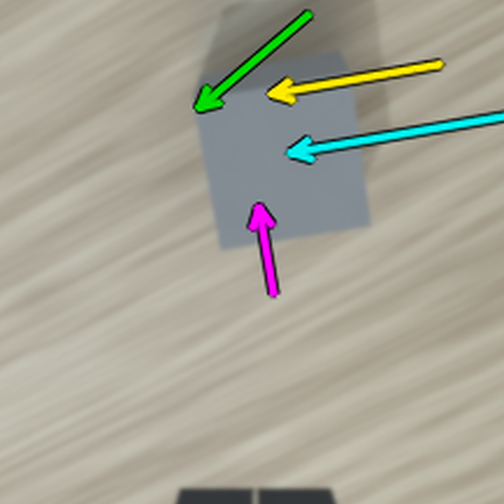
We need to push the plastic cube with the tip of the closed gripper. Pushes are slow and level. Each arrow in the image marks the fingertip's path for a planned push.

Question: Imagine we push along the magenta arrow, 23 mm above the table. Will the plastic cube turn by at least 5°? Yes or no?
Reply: Yes
